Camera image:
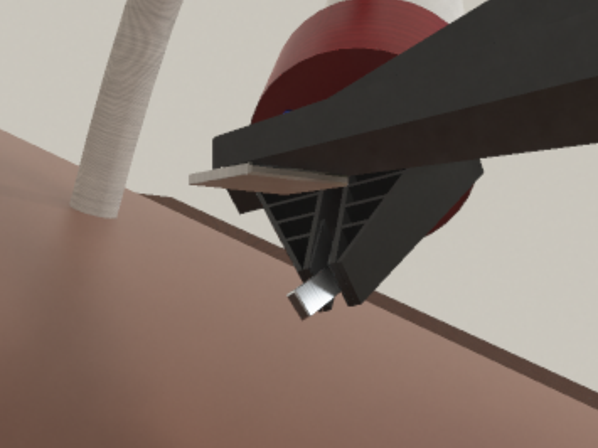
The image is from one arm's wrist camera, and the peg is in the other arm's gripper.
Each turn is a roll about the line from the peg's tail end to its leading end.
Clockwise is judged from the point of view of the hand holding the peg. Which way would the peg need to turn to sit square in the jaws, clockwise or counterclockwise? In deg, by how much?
Counterclockwise, 18°

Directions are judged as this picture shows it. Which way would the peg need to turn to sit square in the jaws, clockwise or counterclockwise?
Clockwise
